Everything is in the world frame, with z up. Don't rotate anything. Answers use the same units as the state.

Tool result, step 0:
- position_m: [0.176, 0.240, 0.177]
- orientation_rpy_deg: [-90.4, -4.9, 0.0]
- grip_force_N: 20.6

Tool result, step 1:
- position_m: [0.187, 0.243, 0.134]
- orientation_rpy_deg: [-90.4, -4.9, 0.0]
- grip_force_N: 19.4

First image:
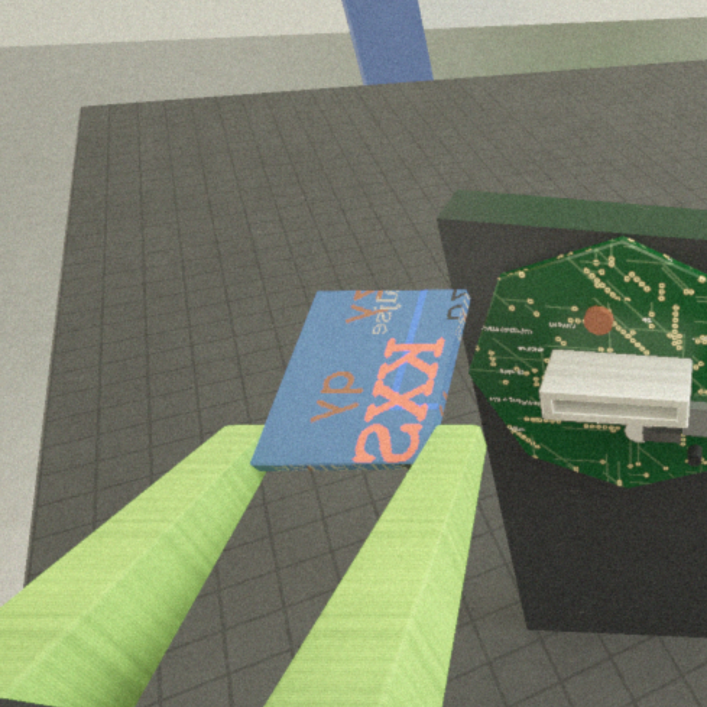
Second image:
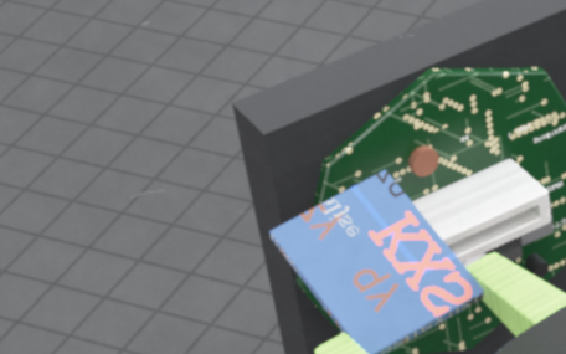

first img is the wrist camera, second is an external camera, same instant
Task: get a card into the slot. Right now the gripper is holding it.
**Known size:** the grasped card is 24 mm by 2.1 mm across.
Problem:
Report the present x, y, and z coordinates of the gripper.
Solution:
[0.187, 0.243, 0.134]

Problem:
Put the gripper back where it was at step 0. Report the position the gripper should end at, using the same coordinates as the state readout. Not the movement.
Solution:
[0.176, 0.240, 0.177]
